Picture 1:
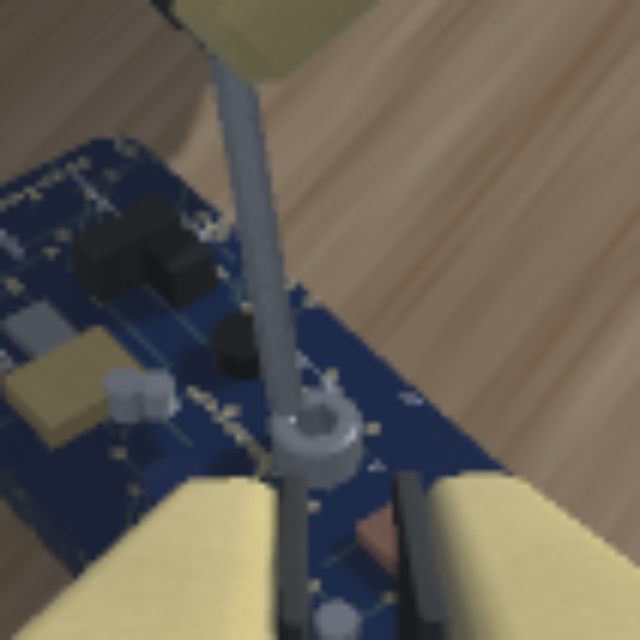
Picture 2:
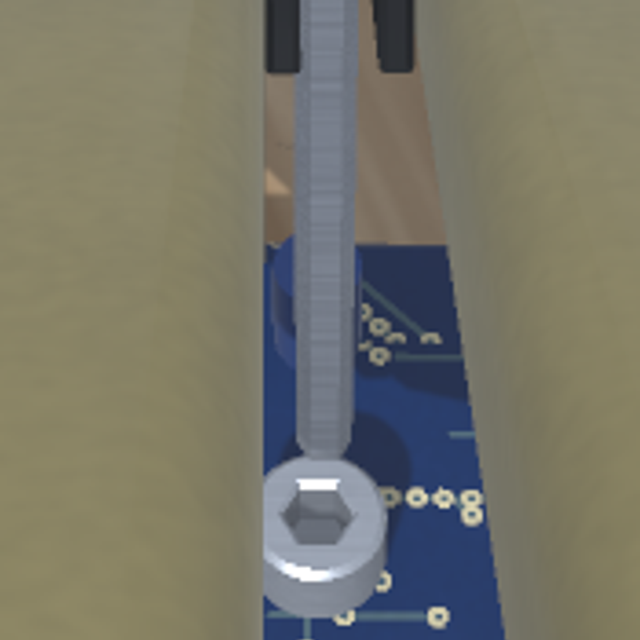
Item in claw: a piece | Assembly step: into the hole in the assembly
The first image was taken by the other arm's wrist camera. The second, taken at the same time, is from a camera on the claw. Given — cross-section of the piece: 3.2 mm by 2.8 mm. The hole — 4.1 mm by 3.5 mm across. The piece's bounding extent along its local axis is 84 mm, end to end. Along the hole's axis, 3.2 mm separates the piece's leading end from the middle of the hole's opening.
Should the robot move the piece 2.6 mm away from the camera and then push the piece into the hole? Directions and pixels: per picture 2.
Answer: No. That move goes the wrong way. Tilt the piece's rear end 5° toward the camera, pivoting on its bottom. Shift the piece 2.6 mm toward the camera. Then push it straight in.
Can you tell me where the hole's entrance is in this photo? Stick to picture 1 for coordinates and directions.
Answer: (314,419)
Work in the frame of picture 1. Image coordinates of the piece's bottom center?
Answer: (287,405)
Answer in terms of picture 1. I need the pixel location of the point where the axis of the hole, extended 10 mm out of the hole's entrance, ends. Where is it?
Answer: (311,338)
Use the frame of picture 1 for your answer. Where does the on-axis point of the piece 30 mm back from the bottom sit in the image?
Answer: (245,151)
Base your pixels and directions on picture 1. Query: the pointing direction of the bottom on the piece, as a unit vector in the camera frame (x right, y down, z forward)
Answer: [0.10, 0.61, 0.79]
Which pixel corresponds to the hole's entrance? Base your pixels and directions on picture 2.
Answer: (317,512)
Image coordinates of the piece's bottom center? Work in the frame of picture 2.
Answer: (323,442)
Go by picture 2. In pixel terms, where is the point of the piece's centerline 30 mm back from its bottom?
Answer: (325,82)
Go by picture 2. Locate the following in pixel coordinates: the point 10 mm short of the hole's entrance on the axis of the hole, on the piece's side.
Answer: (318,419)
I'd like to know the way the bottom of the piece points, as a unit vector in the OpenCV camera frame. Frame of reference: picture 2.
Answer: [0.01, 0.77, 0.63]
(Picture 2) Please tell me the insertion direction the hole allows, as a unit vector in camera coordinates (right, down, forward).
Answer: [0.01, 0.72, 0.70]
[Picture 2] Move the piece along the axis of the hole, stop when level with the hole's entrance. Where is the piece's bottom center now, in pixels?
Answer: (323,471)
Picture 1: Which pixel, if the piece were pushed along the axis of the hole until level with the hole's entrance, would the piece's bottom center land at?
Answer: (288,431)
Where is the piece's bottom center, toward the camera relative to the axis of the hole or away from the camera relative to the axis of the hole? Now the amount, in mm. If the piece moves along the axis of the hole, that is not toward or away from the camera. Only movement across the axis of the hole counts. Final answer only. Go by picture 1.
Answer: toward, 1.2 mm
